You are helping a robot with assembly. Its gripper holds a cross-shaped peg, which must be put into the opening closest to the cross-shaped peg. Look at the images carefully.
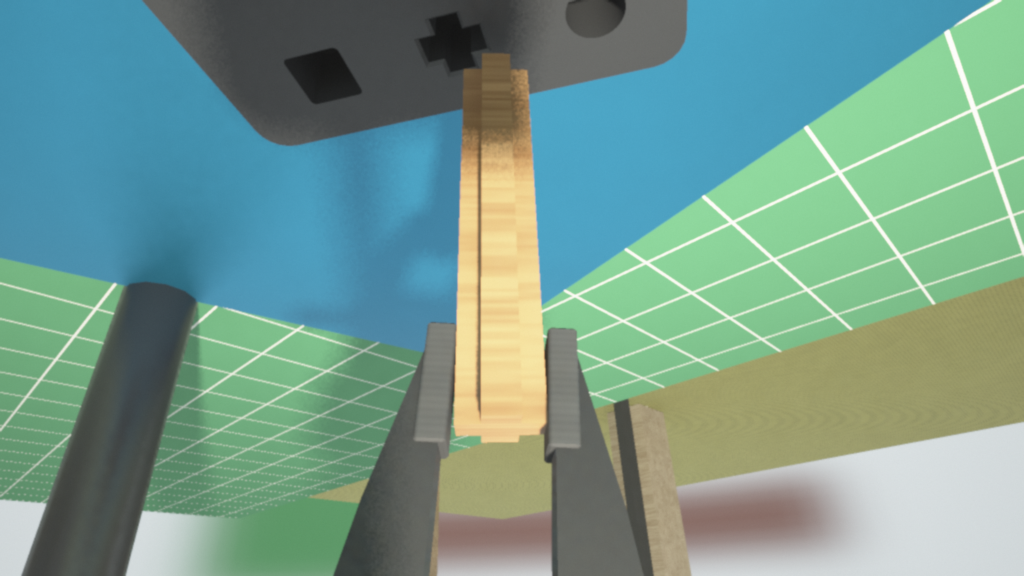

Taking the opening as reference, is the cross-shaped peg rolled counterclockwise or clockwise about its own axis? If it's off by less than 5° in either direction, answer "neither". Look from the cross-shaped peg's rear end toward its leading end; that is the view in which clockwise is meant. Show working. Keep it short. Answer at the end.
Across its leading end, its midline runs from (464, 80) to (526, 80)
Matched to the opening, that would run from (465, 87) to (525, 73)
So it's rolled about 16° clockwise
=> Clockwise
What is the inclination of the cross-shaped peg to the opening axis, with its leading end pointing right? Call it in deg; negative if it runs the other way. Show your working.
Leading end at (495, 80)
50 mm back along its center line: (497, 211)
If it were straight, that would be at (499, 212)
The difference has a component of 2.1 px left
At about 3.88 px/mm, that's 2.1 / 3.88 = 0.5 mm
Its rear end leans asin(0.5 / 50) = 1° that way, so its leading end points right
=> 1
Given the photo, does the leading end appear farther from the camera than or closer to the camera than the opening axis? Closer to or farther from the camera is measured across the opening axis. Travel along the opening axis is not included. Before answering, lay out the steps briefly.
Leading end at (495, 80), opening at (453, 46)
Gap along the axis ≈ 11.3 mm
Pushed straight in, it lands at (494, 55)
Its miss has a component of 8.8 px farther from the camera
Scale that way ≈ 2.79 px/mm
Offset = 8.8 / 2.79 = 3.2 mm
=> Farther
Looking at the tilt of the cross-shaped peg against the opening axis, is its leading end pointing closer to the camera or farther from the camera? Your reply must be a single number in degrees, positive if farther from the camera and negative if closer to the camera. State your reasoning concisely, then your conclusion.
If it were straight, the cross-shaped peg would be seen about 40° from end-on
It's seen about 39° from end-on
Its rear end leans 40 - 39 = 1° closer to the camera, so its leading end points farther from the camera
=> 1
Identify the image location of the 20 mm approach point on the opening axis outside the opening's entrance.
(452, 91)
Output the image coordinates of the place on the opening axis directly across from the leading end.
(452, 70)
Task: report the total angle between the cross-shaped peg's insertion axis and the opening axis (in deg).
1°
